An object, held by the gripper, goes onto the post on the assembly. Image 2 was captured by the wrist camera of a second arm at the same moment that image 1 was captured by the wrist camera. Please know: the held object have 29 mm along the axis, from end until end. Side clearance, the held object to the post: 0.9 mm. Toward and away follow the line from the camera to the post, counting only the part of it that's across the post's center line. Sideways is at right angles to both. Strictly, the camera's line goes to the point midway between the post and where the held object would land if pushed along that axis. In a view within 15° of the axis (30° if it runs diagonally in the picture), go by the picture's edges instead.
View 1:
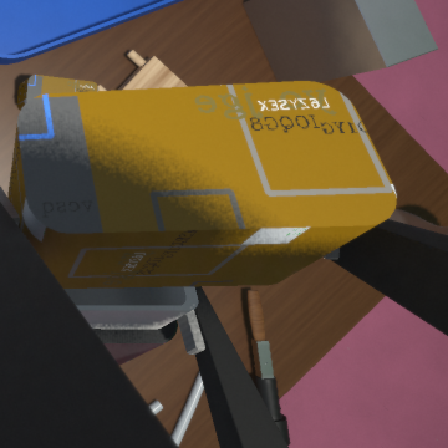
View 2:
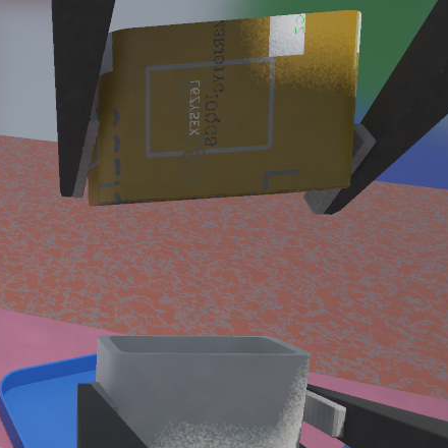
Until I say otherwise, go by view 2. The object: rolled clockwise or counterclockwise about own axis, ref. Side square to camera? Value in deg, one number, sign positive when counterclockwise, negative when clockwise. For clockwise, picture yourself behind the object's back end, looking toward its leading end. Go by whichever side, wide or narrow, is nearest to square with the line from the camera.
+23
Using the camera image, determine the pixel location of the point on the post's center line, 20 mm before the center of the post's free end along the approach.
x=204, y=250
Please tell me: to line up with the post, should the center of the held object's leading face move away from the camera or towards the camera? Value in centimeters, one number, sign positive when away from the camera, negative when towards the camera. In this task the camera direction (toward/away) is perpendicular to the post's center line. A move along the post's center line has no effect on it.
0.0
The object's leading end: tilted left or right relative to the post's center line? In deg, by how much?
right, 3°
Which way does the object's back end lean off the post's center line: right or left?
left
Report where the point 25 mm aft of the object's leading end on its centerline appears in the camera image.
x=209, y=66
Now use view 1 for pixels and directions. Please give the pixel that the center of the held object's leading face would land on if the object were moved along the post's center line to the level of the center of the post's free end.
x=98, y=272
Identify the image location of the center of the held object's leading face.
x=141, y=226
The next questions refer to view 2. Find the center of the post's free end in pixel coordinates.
x=196, y=344
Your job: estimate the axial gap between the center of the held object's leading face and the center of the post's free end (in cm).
3.1 cm
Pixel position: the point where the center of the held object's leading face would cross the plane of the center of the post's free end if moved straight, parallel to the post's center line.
x=196, y=343
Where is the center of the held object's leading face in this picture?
x=207, y=197
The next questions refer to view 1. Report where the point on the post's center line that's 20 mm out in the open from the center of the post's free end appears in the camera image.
x=124, y=246
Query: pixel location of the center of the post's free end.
x=99, y=273
